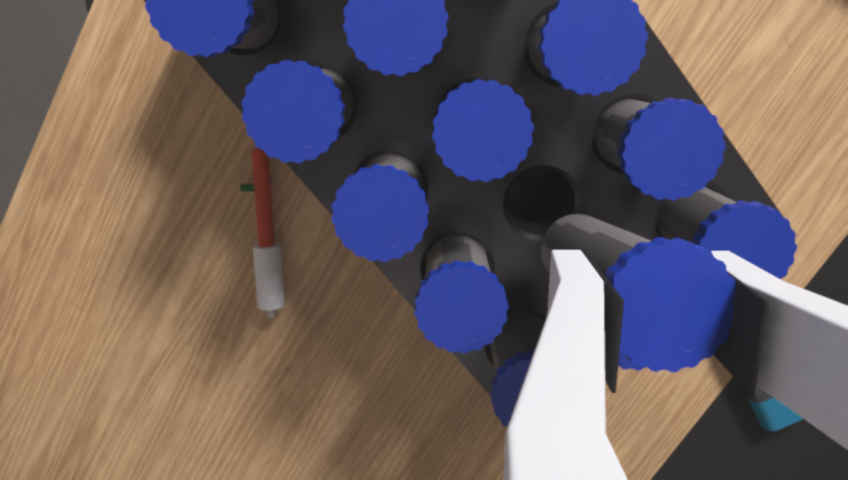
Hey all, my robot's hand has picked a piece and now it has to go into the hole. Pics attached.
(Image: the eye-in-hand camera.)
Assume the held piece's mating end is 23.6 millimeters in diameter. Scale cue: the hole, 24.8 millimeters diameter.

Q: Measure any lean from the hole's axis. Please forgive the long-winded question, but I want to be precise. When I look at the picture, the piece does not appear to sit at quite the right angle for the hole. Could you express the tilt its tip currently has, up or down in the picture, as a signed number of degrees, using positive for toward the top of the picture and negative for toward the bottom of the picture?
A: -7°
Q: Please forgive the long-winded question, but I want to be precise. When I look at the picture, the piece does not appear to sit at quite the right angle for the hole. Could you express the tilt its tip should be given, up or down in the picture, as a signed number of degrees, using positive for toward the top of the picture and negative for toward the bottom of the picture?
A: +7°
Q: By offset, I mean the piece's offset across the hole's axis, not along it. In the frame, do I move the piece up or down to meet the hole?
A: up
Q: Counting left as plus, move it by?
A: 7.8 mm
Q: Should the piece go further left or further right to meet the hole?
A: left
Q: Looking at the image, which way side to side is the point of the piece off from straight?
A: Left
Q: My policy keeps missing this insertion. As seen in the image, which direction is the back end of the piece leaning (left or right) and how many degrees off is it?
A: Right, 4 degrees
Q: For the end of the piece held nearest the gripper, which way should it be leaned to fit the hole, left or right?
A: left
